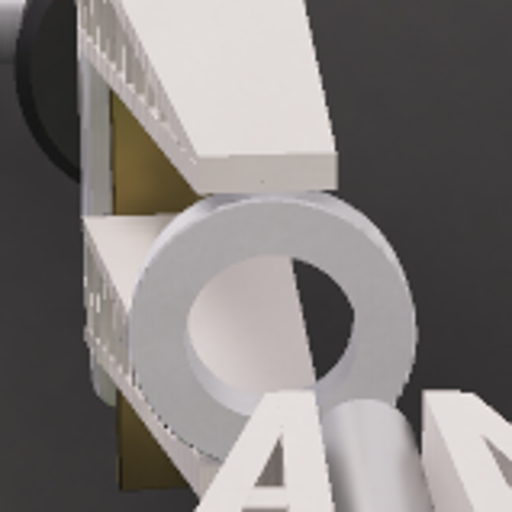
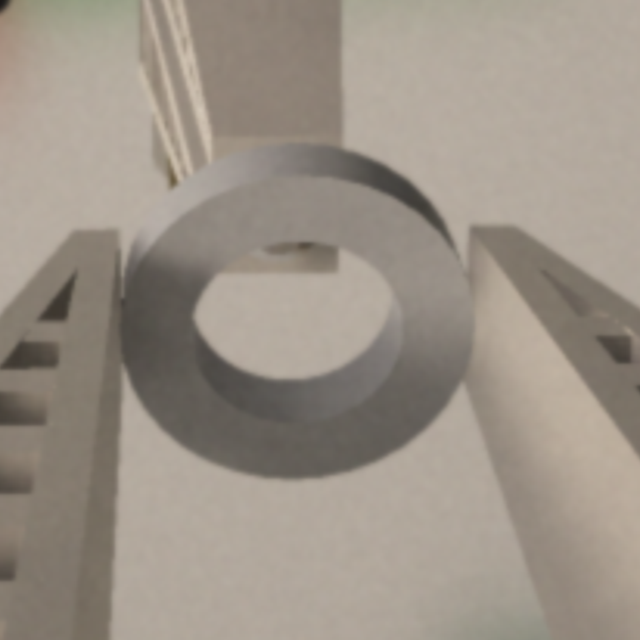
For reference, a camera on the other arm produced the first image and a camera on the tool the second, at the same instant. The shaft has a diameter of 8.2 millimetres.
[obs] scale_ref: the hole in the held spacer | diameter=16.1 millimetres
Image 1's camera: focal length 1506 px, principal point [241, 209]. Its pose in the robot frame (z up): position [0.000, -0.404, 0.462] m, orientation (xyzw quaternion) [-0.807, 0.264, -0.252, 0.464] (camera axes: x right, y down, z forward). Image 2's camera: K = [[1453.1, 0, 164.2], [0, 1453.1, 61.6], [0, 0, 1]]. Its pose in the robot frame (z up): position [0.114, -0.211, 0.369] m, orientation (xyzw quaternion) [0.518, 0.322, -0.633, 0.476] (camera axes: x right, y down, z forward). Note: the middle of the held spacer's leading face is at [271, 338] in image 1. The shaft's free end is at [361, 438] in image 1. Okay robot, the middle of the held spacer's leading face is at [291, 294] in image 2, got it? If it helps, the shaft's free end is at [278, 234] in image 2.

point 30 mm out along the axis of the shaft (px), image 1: [338, 316]
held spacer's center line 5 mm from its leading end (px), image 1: [270, 320]
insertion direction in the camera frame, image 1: [0.00, 0.25, -0.97]
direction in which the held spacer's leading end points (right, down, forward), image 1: [0.00, 0.26, -0.97]
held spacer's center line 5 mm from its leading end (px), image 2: [296, 328]
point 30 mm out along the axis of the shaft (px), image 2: [306, 427]
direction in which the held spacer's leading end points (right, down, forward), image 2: [0.01, -0.38, 0.93]
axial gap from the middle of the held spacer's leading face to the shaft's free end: 22 mm
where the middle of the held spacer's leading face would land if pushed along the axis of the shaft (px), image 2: [272, 171]
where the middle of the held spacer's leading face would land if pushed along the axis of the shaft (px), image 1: [277, 431]
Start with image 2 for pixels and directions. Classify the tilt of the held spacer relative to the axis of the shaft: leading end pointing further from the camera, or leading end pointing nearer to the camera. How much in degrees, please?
0.2 deg further
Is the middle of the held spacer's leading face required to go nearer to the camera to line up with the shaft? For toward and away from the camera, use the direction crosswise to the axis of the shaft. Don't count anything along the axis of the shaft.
no
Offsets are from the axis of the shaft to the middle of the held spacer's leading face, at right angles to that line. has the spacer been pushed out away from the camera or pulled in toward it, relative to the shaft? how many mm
pulled in toward the camera, 7 mm
